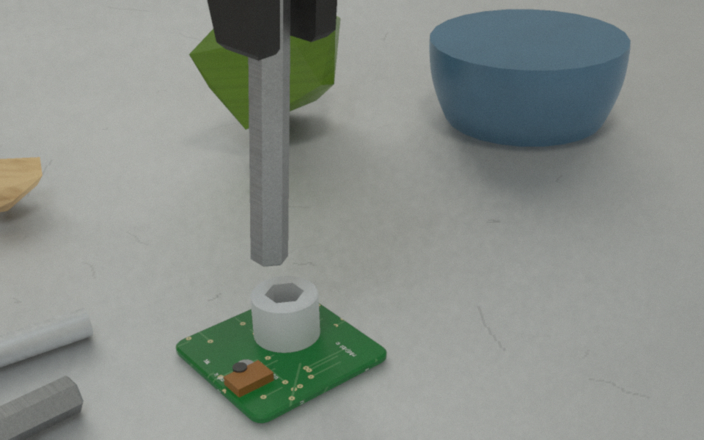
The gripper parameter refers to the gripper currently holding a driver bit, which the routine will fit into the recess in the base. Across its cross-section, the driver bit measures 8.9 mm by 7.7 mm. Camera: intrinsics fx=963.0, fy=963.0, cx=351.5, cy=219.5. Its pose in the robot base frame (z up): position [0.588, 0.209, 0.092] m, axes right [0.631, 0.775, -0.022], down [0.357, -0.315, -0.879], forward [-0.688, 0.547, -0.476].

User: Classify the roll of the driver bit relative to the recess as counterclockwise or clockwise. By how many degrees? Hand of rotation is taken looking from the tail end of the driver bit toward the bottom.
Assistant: 5° counterclockwise
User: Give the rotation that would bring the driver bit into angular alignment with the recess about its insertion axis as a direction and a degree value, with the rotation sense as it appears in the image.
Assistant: clockwise 5 deg
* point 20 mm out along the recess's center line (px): (279, 219)
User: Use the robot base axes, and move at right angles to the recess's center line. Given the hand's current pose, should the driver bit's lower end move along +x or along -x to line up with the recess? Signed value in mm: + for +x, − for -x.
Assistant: 0.4
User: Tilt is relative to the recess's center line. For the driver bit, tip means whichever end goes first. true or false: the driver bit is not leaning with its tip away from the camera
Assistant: true
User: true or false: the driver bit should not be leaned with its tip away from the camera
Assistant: false
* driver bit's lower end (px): (269, 259)
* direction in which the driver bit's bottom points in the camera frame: [-0.04, 0.90, 0.44]
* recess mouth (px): (284, 292)
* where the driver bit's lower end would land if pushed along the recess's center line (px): (272, 297)
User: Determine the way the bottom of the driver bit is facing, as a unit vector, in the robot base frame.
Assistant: [0.00, -0.07, -1.00]
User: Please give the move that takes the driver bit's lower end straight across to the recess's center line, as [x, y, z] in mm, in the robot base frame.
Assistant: [0.4, 3.3, 0.0]
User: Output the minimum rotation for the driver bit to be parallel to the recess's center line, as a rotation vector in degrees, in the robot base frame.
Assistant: [4, 0, 0]
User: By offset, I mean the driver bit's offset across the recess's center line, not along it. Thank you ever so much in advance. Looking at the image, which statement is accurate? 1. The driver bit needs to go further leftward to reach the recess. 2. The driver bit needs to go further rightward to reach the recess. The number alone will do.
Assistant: 2
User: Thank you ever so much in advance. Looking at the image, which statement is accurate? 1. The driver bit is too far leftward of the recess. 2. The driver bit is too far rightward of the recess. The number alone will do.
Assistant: 1
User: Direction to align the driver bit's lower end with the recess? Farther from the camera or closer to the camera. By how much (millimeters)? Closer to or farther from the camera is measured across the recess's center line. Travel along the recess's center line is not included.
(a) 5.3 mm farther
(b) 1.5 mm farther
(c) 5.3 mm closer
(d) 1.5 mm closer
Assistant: b
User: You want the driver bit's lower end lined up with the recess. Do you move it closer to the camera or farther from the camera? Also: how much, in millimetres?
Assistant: 1.5 mm farther
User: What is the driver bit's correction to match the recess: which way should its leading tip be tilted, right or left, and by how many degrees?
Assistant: Right, 4 degrees
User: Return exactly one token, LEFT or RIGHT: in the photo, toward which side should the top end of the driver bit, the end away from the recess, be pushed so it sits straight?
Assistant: LEFT
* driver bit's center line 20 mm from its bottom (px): (269, 180)
